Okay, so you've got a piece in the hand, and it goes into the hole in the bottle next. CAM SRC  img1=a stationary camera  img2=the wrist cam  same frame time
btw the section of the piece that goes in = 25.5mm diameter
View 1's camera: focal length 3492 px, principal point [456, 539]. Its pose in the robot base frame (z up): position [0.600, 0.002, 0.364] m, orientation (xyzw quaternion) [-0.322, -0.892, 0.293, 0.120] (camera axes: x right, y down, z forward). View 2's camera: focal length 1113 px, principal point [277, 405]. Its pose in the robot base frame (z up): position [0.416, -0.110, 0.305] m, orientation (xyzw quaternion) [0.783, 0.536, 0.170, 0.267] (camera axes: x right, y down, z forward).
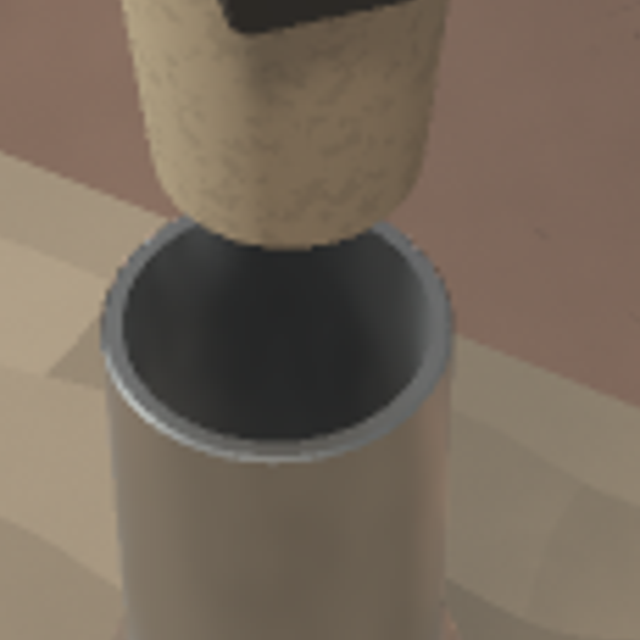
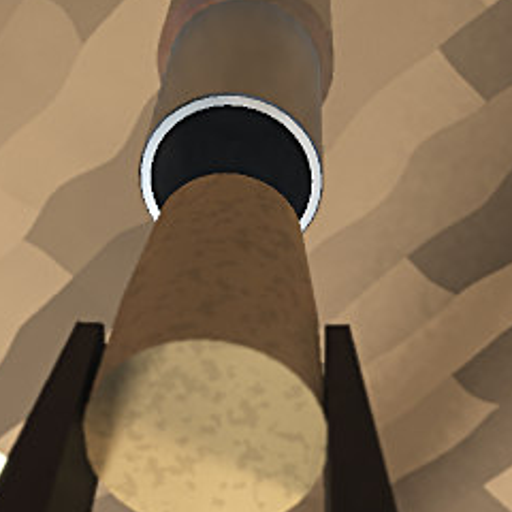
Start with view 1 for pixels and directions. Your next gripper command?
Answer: Shift the piece 1.3 mm left. Then guide it straight in.
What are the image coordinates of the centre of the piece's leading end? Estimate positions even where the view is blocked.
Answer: [289, 145]
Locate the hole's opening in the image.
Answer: [277, 321]
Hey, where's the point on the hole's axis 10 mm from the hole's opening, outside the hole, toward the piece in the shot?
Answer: [275, 240]
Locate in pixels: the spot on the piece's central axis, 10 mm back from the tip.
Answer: [287, 54]
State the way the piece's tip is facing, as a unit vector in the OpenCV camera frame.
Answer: [-0.03, 0.60, 0.80]
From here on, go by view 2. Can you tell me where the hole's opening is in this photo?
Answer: [231, 182]
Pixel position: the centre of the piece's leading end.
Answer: [228, 242]
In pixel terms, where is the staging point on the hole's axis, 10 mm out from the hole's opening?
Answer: [227, 211]
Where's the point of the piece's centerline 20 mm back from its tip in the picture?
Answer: [219, 317]
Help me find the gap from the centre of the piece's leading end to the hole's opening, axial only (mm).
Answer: 21.7
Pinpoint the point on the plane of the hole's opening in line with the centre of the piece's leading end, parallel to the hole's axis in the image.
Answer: [236, 176]
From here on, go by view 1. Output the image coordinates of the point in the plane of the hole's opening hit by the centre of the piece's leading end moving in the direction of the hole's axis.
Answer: [292, 325]
